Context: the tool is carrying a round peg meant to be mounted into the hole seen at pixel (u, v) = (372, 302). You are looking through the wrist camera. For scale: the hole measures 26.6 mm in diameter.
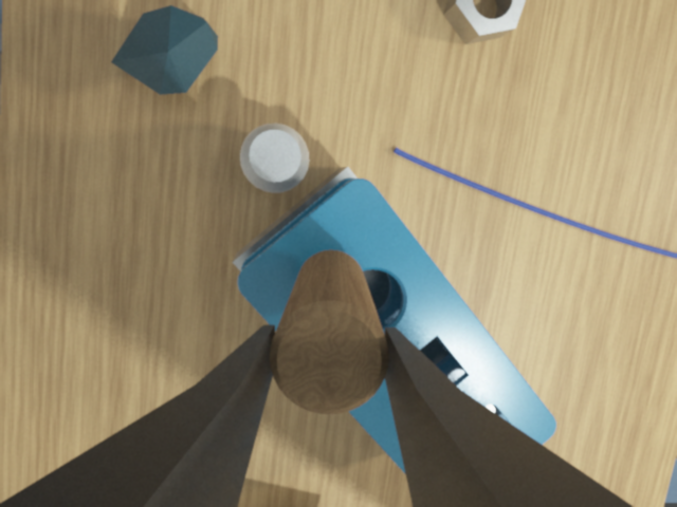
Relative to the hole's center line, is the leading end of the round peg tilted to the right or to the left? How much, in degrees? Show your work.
Leading end at (331, 282)
50 mm back along its center line: (330, 318)
If it were straight, that would be at (352, 322)
The difference has a component of 22.4 px to the left
At about 3.58 px/mm, that's 22.4 / 3.58 = 6.3 mm
Its tail end leans asin(6.3 / 50) = 7° that way, so its leading end points to the right
=> right, 7°
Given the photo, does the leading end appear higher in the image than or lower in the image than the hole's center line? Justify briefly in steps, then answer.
Leading end at (331, 282), hole at (372, 302)
Gap along the axis ≈ 7.5 mm
Pushed straight in, it lands at (328, 278)
Its miss has a component of 25.7 px toward the top of the picture
Scale that way ≈ 2.43 px/mm
Offset = 25.7 / 2.43 = 10.6 mm
=> higher
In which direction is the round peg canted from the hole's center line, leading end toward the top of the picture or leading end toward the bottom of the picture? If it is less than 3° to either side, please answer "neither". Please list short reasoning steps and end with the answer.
Leading end at (331, 282)
50 mm back along its center line: (330, 318)
If it were straight, that would be at (352, 322)
The difference has a component of 4.5 px toward the top of the picture
At about 3.47 px/mm, that's 4.5 / 3.47 = 1.3 mm
Its tail end leans asin(1.3 / 50) = 1° that way, so its leading end points toward the bottom of the picture
=> neither
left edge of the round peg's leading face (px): (302, 282)
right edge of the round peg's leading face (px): (359, 282)
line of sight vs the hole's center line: 19°
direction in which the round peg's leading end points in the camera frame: [-0.01, -0.14, 0.99]
